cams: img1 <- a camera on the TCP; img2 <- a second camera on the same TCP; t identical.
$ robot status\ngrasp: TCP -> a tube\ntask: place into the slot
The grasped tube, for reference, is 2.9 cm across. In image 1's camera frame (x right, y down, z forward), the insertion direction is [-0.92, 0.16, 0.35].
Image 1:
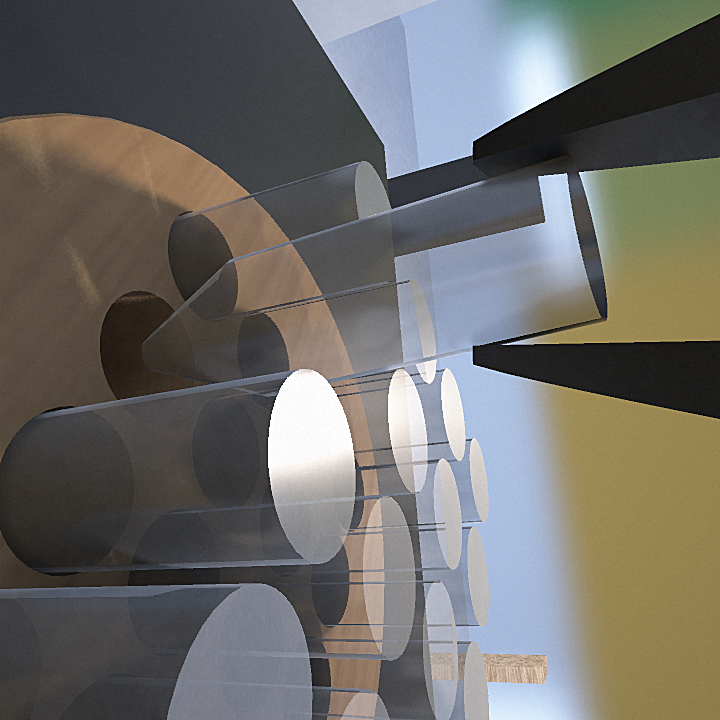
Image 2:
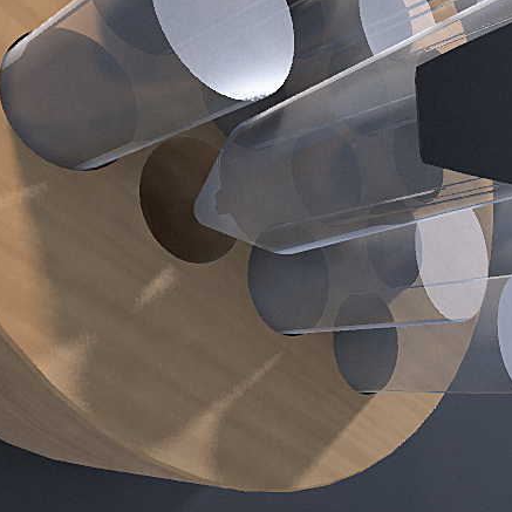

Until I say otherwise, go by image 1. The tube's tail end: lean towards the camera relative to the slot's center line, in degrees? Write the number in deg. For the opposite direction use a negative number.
-3.4

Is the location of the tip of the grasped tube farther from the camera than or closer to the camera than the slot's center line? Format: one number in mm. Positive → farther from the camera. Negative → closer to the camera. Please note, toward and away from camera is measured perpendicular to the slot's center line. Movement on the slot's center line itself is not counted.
-3.3

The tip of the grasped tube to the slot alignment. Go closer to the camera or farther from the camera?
farther

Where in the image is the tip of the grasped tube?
(152, 355)

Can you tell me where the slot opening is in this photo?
(152, 356)

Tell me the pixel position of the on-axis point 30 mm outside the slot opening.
(267, 333)

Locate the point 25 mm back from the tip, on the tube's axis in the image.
(252, 328)

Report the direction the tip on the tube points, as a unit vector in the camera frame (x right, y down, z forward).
[-0.93, 0.22, 0.30]

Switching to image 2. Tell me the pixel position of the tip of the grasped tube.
(207, 211)

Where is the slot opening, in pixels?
(195, 199)

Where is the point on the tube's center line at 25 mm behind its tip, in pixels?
(275, 185)

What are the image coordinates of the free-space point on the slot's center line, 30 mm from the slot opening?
(284, 173)

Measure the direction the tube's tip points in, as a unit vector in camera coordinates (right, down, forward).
[-0.68, 0.19, 0.71]

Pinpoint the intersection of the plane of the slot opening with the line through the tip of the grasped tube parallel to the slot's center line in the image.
(199, 213)

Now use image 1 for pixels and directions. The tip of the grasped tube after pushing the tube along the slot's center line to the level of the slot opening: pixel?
(142, 357)

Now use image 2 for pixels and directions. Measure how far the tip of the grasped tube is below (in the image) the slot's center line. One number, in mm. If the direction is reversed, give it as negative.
3.3

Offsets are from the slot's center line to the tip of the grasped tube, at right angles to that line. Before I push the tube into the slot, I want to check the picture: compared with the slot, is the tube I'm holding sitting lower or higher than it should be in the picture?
lower
